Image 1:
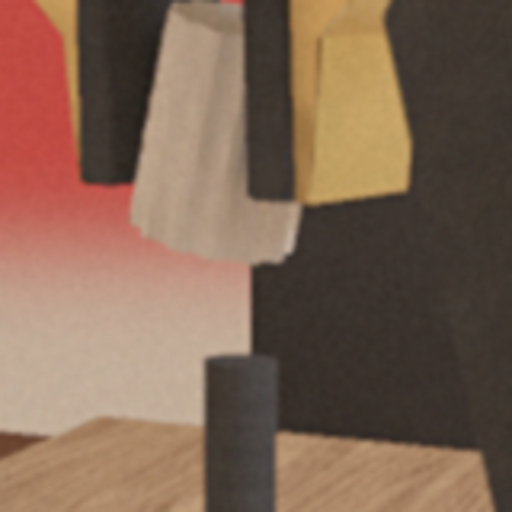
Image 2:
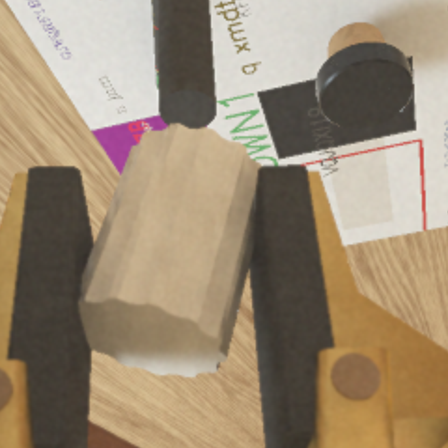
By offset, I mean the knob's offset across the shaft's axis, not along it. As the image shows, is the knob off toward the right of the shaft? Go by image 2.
Yes
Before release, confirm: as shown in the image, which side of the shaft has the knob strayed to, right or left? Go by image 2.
Right
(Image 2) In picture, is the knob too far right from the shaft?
Yes
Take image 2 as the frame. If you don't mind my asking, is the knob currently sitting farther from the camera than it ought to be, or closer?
closer
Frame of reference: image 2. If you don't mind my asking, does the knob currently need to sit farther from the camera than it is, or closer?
farther
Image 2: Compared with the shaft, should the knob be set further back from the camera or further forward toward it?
Further back
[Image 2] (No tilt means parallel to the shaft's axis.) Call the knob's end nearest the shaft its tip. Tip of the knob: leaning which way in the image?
Right
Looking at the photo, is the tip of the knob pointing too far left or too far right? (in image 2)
It's pointing too far right.
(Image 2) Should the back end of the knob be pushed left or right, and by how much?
Right, 16°
